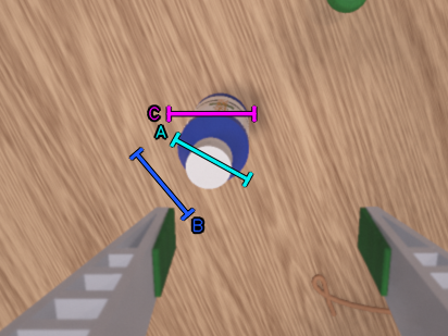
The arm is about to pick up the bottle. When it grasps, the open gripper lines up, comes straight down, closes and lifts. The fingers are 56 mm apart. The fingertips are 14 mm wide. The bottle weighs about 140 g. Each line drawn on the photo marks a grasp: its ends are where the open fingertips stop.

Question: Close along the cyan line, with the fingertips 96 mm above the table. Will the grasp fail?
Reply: No.
